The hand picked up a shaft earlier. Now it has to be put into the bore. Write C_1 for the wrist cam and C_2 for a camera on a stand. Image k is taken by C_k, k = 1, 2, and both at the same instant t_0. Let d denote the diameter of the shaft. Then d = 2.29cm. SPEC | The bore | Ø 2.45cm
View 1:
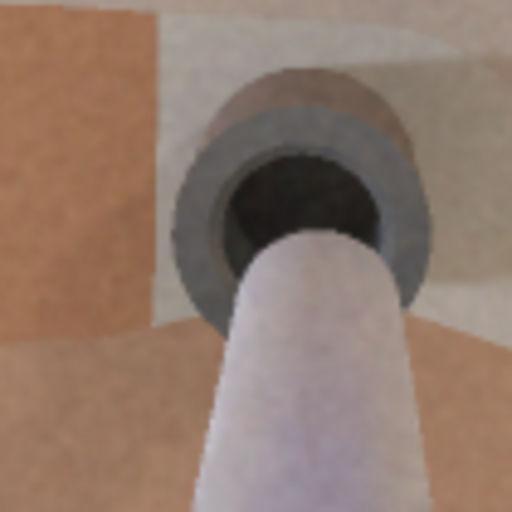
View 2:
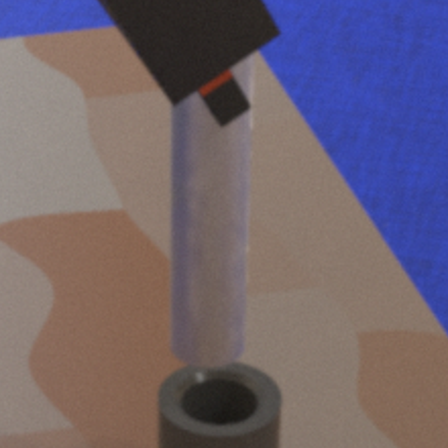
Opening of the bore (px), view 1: (301, 237)
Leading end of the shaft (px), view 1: (318, 311)
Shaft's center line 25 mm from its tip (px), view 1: (316, 362)
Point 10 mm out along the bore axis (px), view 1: (300, 252)
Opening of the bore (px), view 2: (219, 397)
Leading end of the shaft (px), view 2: (207, 345)
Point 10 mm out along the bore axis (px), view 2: (220, 371)
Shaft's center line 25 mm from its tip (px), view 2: (208, 277)
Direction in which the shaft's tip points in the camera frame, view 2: [-0.01, 0.80, 0.60]
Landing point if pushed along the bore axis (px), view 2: (206, 405)
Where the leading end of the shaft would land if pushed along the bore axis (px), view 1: (319, 272)
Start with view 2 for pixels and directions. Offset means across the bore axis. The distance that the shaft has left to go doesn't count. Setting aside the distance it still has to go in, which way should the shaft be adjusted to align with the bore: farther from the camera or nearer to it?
Farther
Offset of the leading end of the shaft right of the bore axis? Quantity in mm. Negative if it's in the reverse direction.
-4
